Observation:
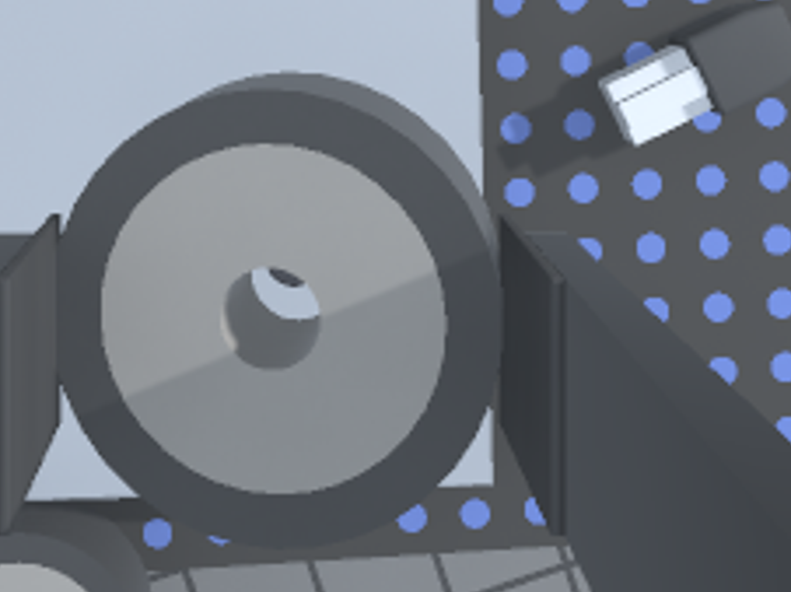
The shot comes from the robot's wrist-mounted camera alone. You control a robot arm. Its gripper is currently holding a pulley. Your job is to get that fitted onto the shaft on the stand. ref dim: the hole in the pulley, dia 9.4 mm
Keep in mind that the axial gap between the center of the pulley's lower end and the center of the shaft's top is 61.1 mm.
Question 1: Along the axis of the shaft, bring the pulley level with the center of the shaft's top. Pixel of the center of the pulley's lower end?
[291, 170]
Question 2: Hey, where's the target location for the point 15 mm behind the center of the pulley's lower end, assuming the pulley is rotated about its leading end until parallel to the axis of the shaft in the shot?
[298, 315]
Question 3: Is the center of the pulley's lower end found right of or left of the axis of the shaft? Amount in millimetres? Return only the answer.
0 mm
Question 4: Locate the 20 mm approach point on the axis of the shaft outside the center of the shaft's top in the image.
[295, 296]
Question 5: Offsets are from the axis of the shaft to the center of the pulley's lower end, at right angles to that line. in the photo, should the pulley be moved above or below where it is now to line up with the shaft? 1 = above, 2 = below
2
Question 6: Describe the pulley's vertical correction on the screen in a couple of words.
Move it down
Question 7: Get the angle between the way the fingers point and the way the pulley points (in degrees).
9°
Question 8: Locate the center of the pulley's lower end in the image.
[296, 274]
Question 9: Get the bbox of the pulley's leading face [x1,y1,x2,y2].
[101, 72, 500, 476]
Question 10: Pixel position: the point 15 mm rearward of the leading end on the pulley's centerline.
[272, 313]
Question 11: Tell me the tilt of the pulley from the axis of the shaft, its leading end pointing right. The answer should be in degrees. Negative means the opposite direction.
9
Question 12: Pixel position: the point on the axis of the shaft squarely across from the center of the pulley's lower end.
[299, 402]
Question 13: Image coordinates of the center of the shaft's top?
[293, 260]
